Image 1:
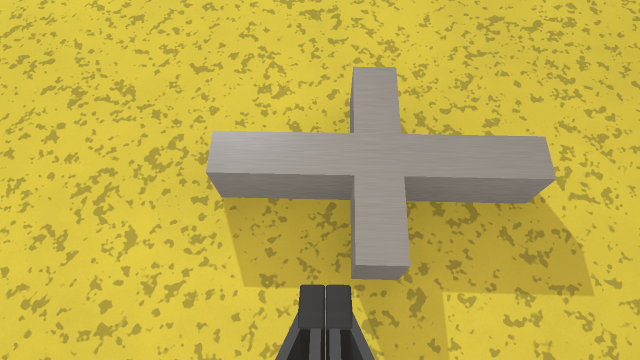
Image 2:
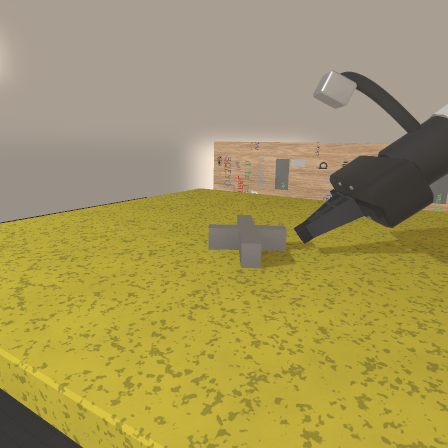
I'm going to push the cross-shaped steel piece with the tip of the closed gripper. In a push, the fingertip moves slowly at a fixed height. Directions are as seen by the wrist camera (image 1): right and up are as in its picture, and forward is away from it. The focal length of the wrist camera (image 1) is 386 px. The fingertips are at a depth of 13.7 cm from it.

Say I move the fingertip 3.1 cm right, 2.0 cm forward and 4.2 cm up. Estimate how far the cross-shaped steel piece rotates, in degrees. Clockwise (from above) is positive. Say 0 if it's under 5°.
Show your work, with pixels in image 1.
The push goes from [325, 301] to [401, 182].
In image 1, it goes mostly up.
The center of mass is at [374, 168]. Projected to the push's height, it's at [376, 159].
The push's line passes right of the center of mass.
Pushing up, right of the center of mass, turns it counterclockwise.
Answer: -25

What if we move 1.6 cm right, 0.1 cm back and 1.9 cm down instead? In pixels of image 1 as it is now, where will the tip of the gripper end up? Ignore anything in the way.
[371, 356]
